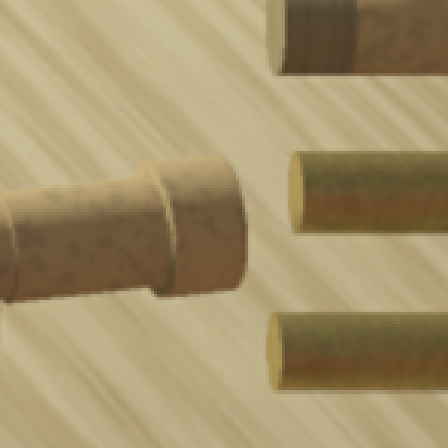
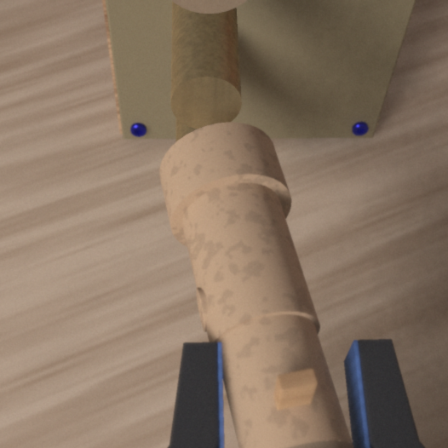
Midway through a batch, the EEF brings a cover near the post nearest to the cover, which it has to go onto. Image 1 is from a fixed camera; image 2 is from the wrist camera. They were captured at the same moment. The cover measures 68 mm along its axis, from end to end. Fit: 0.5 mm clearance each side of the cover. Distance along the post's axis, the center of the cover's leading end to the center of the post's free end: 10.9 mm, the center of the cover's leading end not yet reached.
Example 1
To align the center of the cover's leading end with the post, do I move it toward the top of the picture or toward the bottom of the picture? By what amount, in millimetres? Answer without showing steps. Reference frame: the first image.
4.7 mm up

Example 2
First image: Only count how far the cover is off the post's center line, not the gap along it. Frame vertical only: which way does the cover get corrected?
Toward the top

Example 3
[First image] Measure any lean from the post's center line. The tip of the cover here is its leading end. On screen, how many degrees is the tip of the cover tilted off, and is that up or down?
6°, up

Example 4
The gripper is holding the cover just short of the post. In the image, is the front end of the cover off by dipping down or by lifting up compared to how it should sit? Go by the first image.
up

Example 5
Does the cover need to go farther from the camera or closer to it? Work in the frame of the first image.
Closer to the camera, by 1.2 mm.

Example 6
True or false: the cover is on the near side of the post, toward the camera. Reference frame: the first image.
False

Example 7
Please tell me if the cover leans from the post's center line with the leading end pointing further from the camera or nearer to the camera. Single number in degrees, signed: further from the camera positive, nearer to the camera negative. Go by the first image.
9

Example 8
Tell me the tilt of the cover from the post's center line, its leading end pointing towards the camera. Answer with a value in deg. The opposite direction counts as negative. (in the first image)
-9

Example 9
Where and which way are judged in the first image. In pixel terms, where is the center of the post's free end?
(294, 192)

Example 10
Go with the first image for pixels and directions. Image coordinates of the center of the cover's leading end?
(225, 222)

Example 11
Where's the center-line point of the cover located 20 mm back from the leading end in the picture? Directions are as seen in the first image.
(105, 236)

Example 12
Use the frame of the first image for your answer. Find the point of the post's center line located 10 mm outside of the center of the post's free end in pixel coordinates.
(232, 192)

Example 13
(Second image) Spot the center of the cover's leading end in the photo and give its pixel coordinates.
(217, 164)

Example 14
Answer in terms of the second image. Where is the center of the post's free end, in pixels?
(206, 104)

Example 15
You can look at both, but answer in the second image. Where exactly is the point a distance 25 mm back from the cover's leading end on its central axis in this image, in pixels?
(248, 276)

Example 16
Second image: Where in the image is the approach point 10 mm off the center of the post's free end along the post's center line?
(207, 144)

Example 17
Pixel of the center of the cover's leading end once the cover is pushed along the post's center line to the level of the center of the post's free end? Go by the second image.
(215, 121)

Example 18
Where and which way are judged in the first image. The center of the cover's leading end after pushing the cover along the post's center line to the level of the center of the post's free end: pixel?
(293, 222)

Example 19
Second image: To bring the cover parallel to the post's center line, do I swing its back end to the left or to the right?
Left

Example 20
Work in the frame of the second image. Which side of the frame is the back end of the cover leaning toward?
Right
